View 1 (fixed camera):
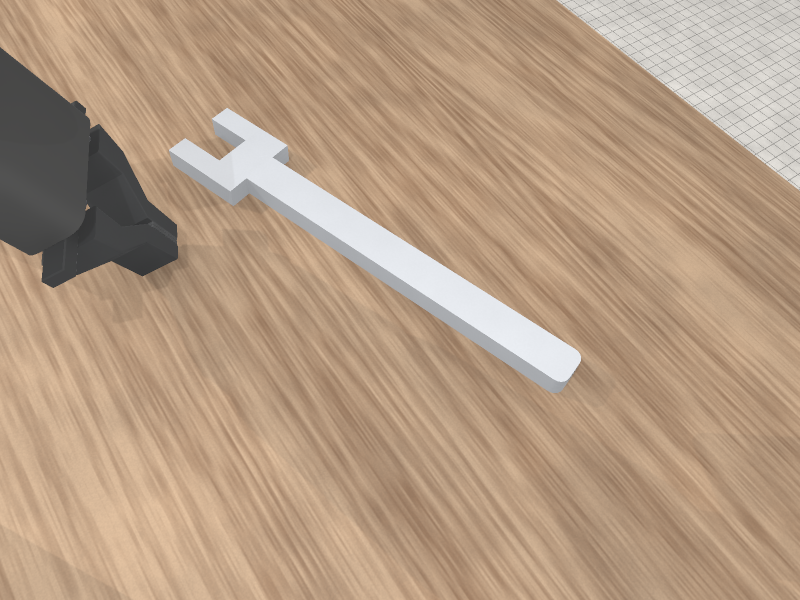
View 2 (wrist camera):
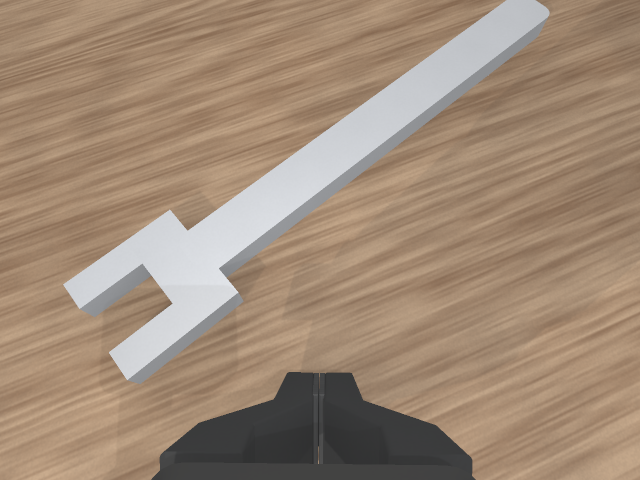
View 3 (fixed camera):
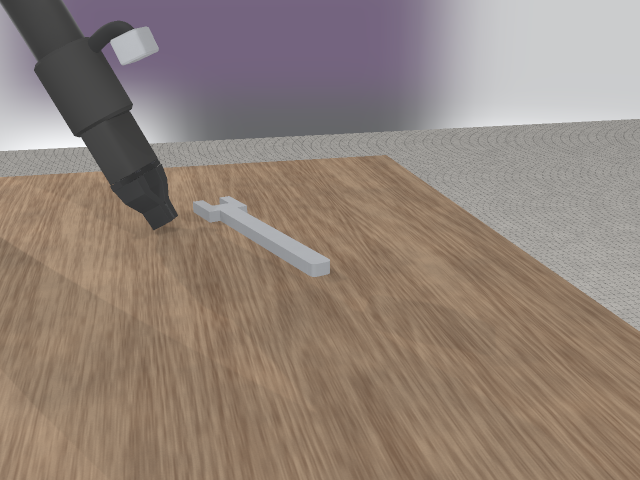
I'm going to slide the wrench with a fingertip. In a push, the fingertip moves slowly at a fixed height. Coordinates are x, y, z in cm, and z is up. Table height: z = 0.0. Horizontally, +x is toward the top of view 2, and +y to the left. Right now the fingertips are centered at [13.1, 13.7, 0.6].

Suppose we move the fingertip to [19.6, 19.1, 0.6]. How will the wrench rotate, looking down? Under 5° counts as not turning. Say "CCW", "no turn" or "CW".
CW
